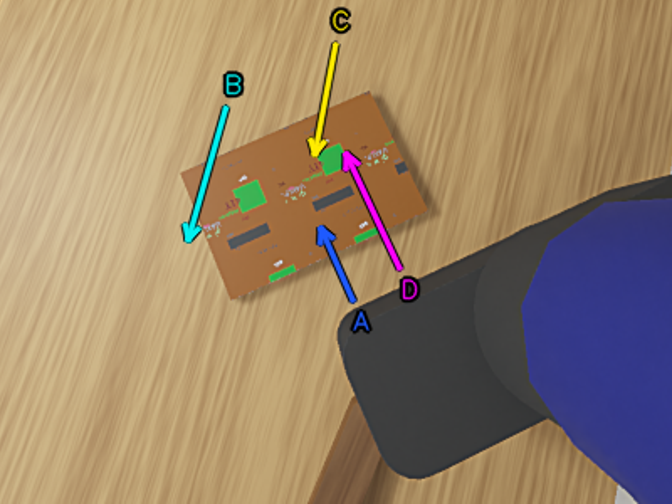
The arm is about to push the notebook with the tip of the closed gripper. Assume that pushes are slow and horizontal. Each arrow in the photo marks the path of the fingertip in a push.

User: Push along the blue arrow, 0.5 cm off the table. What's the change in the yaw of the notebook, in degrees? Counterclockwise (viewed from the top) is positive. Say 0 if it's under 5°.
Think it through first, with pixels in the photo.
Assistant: The push goes from (352, 300) to (321, 228).
In the photo, it goes mostly up.
The center of mass is at (303, 192).
The push's line passes through the center of mass.
Pushing up, through the center of mass, slides it with almost no turn.
Answer: 0
